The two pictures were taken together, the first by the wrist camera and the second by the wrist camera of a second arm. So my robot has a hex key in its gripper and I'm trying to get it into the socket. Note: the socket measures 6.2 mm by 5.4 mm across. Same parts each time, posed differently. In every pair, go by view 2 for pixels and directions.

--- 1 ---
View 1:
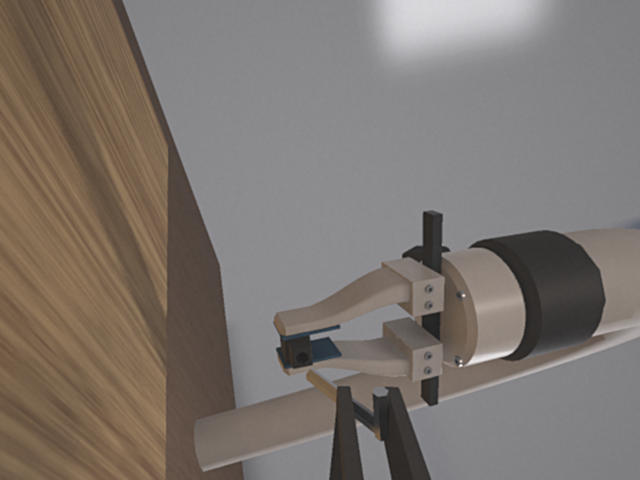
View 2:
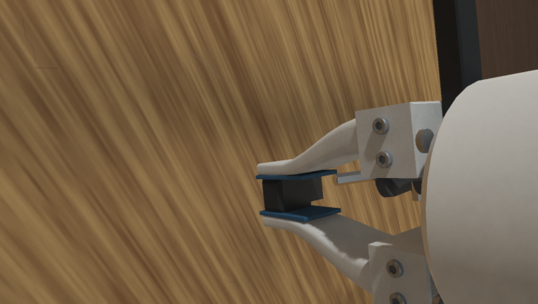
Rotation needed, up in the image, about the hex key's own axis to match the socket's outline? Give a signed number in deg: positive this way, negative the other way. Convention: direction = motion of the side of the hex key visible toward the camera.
2

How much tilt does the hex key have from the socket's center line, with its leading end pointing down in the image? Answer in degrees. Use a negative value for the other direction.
-3

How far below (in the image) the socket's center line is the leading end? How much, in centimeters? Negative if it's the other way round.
-0.1

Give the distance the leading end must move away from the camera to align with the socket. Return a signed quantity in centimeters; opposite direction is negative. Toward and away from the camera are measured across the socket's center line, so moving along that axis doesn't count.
0.1

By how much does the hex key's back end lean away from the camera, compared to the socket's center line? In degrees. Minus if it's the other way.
-20
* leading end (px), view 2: (334, 180)
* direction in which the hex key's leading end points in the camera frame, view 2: [-0.95, 0.10, -0.30]

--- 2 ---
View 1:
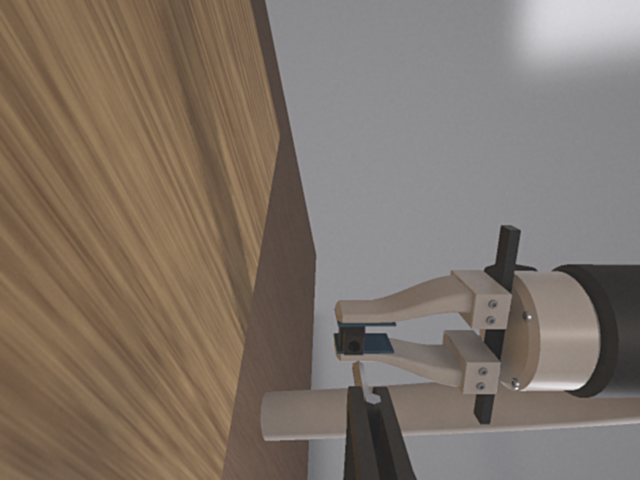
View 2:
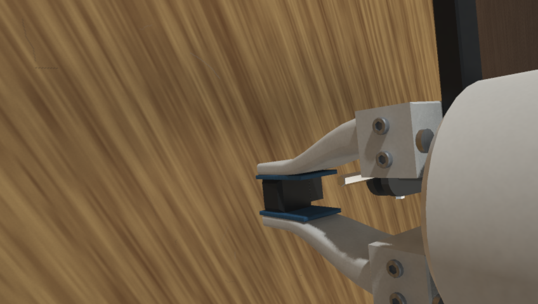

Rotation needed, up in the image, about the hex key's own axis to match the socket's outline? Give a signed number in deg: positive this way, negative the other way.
0

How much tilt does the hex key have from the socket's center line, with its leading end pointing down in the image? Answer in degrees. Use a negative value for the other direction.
0

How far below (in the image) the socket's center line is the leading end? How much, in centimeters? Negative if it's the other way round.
0.0

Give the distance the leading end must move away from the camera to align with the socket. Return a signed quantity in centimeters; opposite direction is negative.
0.0

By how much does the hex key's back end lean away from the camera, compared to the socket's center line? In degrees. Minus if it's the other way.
0
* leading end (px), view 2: (340, 181)
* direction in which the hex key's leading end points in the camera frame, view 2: [-0.78, 0.09, -0.61]

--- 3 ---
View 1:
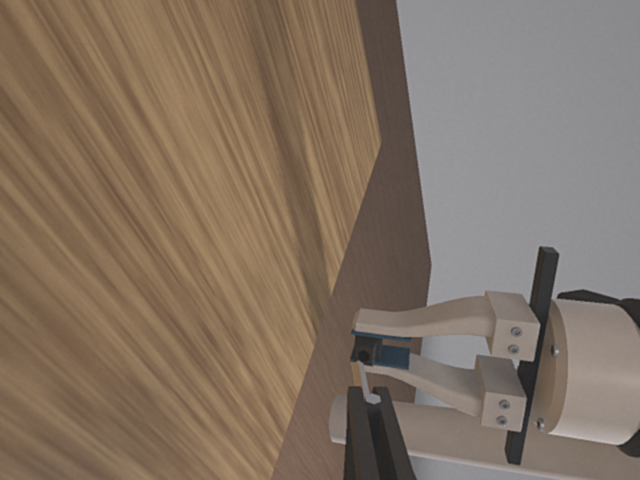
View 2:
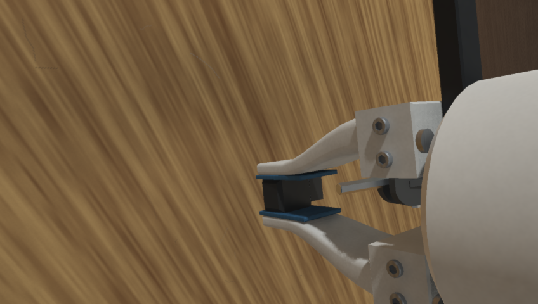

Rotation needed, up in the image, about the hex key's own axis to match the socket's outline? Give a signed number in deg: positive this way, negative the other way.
0

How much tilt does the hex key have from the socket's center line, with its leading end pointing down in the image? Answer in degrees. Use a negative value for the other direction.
-3

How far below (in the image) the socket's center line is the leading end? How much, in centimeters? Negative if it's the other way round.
0.3

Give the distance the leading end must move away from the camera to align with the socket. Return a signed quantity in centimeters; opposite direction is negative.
-0.1

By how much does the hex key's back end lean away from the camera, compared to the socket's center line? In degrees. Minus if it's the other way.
-16
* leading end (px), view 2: (338, 189)
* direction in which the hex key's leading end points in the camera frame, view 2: [-0.92, 0.11, -0.37]

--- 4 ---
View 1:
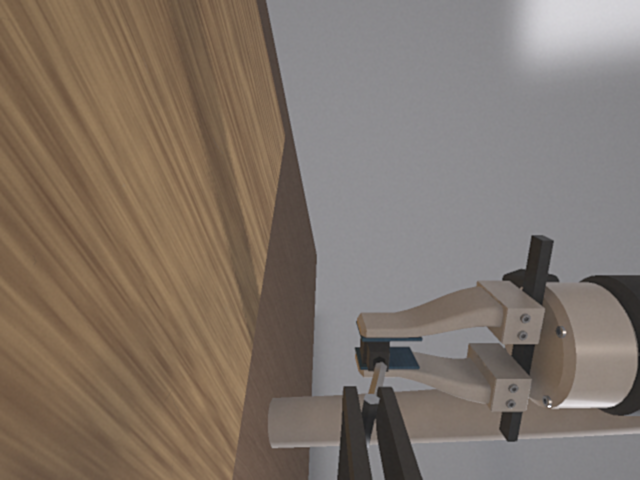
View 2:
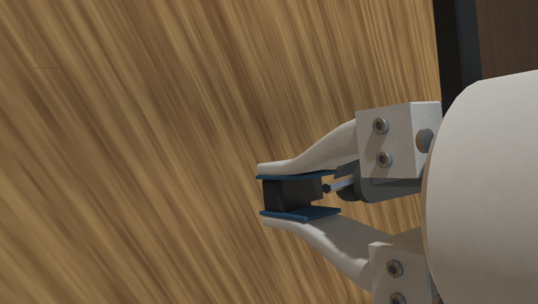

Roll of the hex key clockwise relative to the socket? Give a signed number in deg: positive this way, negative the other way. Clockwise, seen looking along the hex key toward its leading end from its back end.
7

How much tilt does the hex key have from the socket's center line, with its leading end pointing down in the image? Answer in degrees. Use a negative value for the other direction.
3

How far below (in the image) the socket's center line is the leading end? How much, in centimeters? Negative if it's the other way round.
0.2

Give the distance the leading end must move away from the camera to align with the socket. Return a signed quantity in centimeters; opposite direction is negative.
-0.1

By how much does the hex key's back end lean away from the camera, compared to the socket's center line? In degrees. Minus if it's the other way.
16
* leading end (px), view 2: (326, 188)
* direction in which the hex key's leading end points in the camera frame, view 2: [-0.58, 0.08, -0.81]

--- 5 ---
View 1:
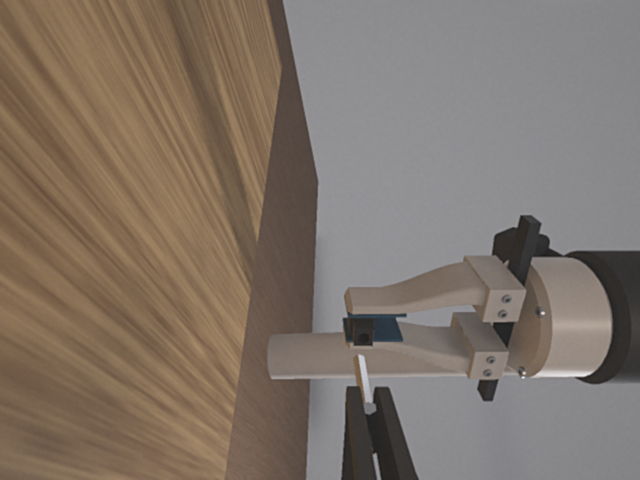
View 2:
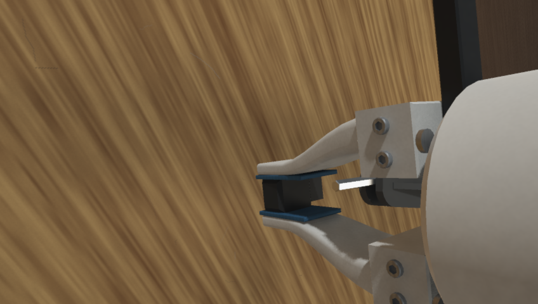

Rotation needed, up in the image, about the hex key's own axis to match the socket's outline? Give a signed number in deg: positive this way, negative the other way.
8

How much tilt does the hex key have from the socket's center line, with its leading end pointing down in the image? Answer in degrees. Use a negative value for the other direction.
-3

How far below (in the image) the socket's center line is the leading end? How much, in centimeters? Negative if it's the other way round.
0.2

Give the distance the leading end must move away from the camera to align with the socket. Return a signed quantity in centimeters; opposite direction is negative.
-0.4

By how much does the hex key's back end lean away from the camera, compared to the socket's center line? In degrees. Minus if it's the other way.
0
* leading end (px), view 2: (335, 186)
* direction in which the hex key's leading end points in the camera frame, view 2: [-0.79, 0.05, -0.61]
